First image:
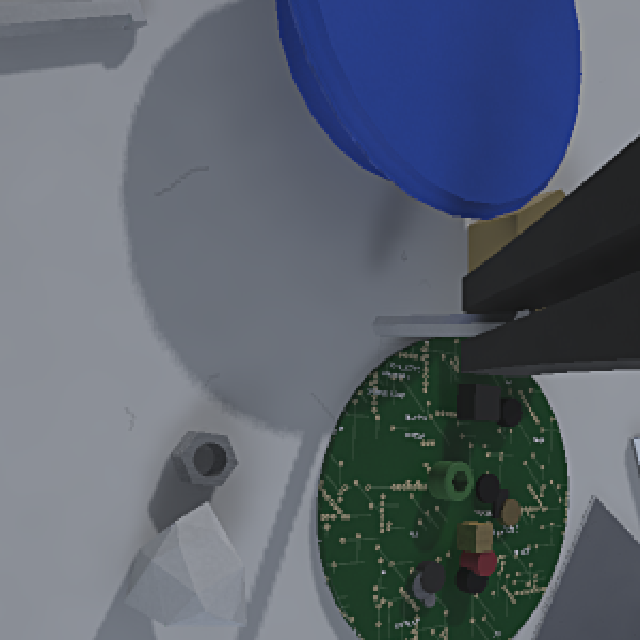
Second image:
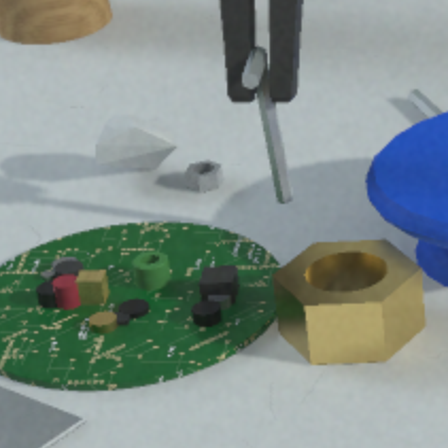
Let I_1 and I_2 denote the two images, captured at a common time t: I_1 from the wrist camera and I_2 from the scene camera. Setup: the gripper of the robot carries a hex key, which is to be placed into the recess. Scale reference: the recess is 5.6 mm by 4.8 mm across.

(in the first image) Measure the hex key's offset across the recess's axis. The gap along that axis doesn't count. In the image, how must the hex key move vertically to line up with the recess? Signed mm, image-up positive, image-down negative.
-34.6 mm

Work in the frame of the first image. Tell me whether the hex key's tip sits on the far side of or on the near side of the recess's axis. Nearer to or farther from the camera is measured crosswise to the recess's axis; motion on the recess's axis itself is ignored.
Near side

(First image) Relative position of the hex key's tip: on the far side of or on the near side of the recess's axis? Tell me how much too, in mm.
Near side, 24.6 mm

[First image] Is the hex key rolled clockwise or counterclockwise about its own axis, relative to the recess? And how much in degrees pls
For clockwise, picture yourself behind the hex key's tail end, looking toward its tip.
Hard to tell from this view: probably between 28° clockwise and 7° counterclockwise. A closer look or another angle would help.

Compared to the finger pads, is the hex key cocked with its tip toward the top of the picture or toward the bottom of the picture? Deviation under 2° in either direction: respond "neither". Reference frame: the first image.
Up

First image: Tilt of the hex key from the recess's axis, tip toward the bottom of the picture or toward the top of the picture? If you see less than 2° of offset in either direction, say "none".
Up

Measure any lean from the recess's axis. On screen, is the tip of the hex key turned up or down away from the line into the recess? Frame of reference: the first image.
up

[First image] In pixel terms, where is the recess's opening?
[460, 481]

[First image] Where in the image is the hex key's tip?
[379, 326]

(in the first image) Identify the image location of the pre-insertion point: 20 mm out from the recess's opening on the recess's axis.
[522, 486]

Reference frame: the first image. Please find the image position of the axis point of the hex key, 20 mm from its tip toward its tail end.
[444, 326]

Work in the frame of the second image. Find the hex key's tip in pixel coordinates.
[285, 200]

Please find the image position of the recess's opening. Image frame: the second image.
[149, 259]

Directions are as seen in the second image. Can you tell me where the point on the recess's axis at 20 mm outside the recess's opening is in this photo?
[139, 191]

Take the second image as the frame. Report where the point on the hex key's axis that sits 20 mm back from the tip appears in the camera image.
[272, 134]

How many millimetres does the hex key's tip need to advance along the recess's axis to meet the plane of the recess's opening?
2.2 mm

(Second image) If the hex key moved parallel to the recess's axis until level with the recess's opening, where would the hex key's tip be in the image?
[286, 208]

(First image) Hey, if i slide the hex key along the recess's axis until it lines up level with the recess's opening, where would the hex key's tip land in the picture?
[373, 327]

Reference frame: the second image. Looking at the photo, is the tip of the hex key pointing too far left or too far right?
It's pointing too far right.

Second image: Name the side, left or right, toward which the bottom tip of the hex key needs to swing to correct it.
left
